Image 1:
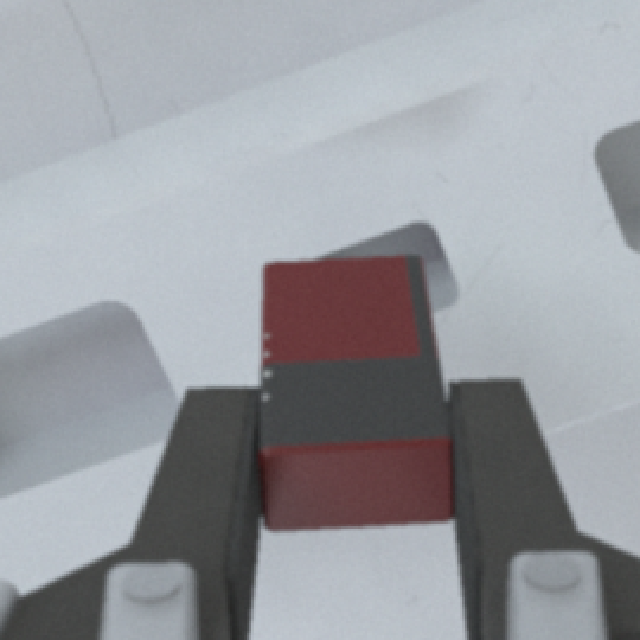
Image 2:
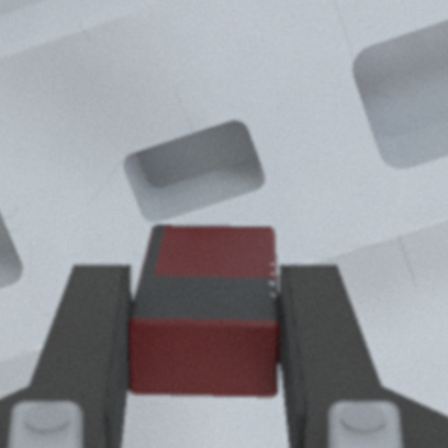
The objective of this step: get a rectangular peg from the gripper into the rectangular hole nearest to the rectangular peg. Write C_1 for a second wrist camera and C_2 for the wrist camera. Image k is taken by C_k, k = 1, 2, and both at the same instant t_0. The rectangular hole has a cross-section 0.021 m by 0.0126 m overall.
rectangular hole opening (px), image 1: (369, 287)
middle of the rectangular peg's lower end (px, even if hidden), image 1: (343, 293)
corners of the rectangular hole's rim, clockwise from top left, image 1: (273, 273), (430, 216), (465, 301), (311, 356)
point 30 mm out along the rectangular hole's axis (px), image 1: (375, 408)
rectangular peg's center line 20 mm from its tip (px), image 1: (351, 393)
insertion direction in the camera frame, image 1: [-0.01, -0.32, 0.95]
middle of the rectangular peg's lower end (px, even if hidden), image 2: (213, 256)
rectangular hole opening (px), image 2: (194, 171)
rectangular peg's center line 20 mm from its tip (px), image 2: (207, 309)
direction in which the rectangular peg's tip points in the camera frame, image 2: [0.04, -0.18, 0.98]
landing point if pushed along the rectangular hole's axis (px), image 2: (213, 212)
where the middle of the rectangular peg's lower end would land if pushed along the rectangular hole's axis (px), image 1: (343, 237)

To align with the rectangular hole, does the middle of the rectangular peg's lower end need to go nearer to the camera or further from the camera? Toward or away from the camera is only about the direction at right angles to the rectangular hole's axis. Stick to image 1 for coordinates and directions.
further

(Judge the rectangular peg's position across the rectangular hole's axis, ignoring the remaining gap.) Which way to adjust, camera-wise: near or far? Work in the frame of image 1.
Far.

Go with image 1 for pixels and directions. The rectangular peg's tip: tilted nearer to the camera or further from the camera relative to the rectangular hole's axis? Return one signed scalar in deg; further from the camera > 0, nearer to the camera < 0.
-5

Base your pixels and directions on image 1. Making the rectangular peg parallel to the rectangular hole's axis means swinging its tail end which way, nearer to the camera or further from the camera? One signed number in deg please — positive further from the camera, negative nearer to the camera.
-5

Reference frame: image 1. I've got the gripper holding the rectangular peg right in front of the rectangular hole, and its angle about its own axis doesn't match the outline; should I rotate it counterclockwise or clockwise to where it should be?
Rotate it 19° counterclockwise.

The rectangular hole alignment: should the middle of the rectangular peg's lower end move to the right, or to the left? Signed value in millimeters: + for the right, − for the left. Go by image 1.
3

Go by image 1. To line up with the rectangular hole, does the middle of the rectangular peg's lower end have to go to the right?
yes

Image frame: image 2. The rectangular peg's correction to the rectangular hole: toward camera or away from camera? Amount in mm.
Toward camera, 7 mm.
